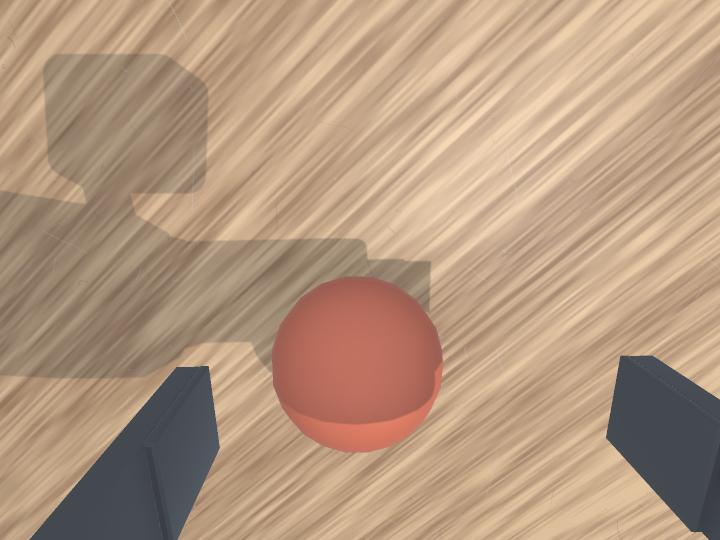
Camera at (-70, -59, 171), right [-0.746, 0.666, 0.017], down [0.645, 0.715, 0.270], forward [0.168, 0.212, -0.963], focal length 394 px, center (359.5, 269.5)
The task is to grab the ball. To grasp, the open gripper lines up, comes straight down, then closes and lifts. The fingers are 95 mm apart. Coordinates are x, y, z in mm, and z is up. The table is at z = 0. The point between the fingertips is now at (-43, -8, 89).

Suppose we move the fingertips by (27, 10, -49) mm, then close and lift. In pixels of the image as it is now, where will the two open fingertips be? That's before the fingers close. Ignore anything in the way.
(231, 386) and (483, 380)

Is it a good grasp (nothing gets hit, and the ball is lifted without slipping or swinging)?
Yes
